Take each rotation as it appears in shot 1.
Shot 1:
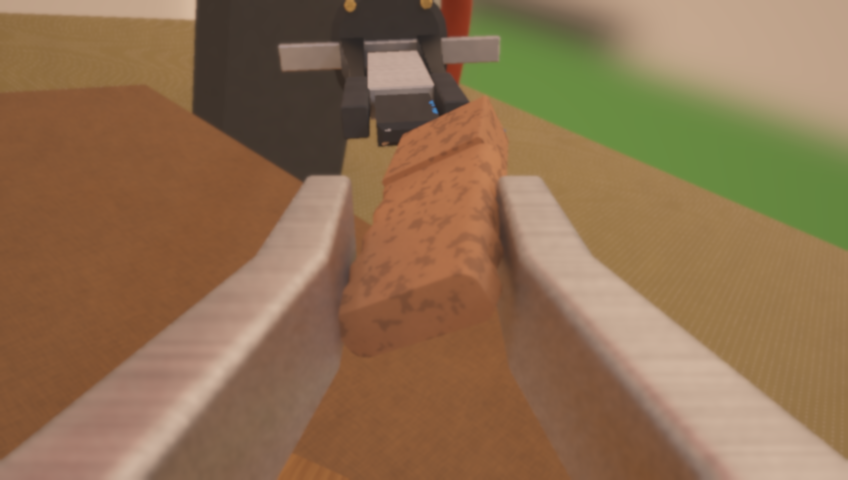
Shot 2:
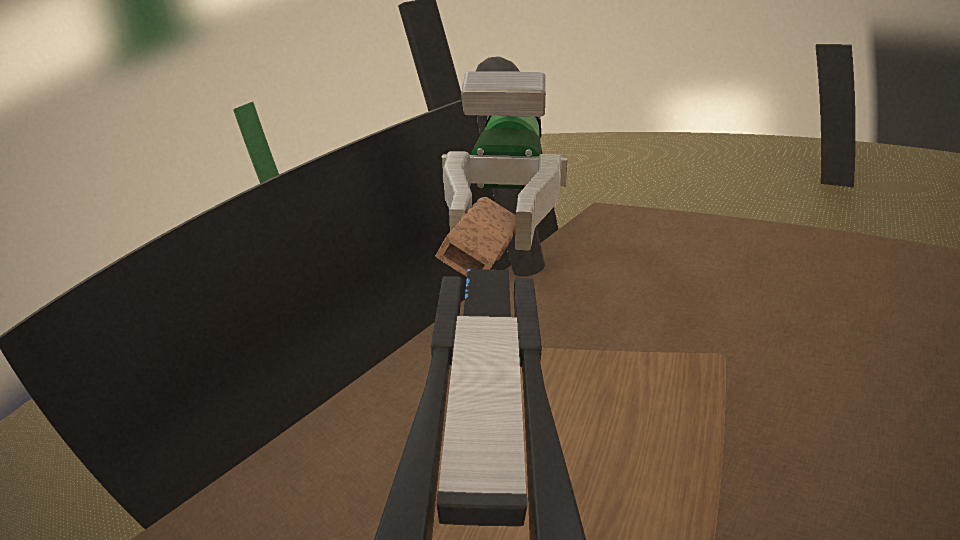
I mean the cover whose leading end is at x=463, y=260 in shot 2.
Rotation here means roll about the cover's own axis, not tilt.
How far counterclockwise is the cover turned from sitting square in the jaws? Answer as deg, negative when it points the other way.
29
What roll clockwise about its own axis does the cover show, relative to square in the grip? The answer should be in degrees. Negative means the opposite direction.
-29
